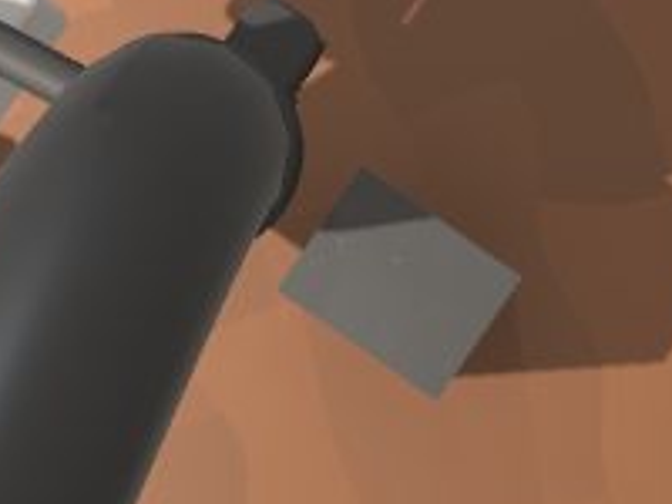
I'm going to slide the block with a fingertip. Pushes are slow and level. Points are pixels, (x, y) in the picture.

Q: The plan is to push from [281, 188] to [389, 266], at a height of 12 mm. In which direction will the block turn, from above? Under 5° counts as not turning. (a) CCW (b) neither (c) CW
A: b
